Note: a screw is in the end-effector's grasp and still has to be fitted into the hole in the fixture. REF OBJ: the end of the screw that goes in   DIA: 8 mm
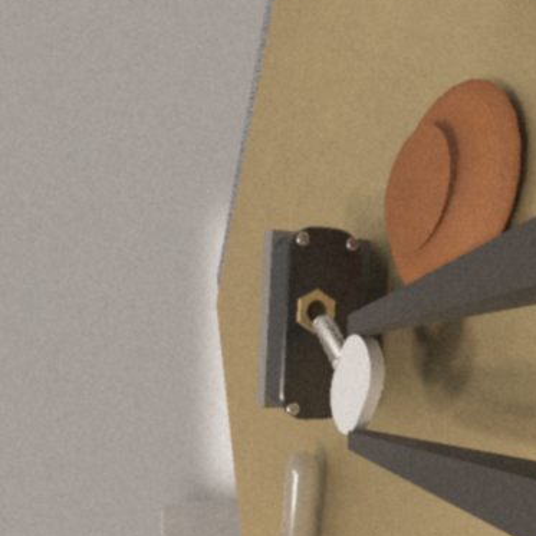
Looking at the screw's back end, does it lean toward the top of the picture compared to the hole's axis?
No
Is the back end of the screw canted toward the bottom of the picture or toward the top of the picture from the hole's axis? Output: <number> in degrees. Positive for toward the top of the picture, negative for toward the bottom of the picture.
-28
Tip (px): [323, 323]
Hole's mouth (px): [317, 311]
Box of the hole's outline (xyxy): [306, 299, 327, 322]
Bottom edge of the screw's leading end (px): [319, 331]
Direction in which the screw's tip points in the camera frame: [-0.25, -0.63, 0.74]
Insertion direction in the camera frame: [-0.32, -0.18, 0.93]
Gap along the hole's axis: 8.6 mm
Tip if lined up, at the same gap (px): [325, 312]
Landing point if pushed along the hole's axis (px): [315, 321]
